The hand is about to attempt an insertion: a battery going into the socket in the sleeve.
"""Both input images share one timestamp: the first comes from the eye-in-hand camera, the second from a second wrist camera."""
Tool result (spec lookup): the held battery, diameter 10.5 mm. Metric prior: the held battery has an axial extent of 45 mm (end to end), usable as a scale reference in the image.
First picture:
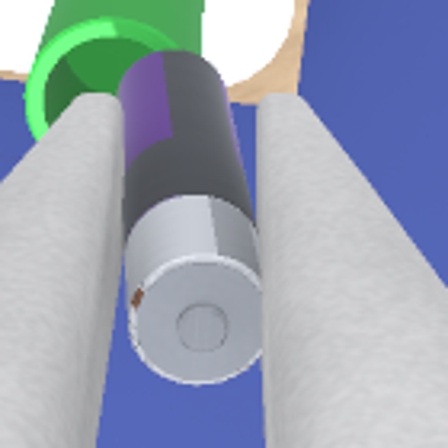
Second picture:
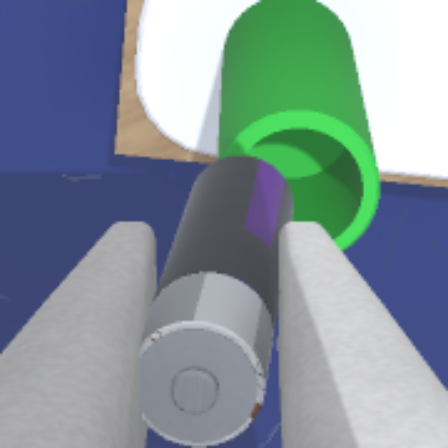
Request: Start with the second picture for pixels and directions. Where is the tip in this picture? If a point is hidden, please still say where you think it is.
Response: x=241, y=203
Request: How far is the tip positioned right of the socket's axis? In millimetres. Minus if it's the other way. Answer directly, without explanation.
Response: -5.7
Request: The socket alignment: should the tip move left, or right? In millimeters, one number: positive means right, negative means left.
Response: 5.7
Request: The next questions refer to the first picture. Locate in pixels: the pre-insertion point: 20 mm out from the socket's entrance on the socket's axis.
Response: x=98, y=179
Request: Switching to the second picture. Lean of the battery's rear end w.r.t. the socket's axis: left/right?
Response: left
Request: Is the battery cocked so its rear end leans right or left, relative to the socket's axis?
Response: left
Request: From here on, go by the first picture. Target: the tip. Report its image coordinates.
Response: x=171, y=100
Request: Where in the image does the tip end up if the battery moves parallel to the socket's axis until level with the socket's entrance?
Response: x=172, y=94
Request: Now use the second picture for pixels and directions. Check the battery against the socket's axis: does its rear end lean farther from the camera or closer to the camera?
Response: closer
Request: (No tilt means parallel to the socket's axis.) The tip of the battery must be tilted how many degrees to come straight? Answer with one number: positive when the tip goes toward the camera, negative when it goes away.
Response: +3°
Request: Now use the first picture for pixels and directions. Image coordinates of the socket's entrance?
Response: x=112, y=103
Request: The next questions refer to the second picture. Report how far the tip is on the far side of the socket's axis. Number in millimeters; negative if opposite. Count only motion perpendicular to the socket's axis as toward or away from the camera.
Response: 0.7
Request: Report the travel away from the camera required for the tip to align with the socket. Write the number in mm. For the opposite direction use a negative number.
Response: -0.7
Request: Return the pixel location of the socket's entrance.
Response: x=298, y=190
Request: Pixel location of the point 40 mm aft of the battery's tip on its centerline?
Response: x=201, y=365
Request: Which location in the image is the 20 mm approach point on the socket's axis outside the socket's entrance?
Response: x=304, y=268
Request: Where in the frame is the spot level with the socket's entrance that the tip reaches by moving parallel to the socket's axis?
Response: x=242, y=197
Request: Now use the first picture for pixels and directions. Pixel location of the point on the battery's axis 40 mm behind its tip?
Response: x=198, y=297
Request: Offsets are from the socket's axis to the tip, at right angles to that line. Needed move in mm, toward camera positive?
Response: -1.7 mm
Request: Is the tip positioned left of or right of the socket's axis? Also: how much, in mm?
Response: right, 5.5 mm
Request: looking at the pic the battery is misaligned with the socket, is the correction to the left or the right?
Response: to the left
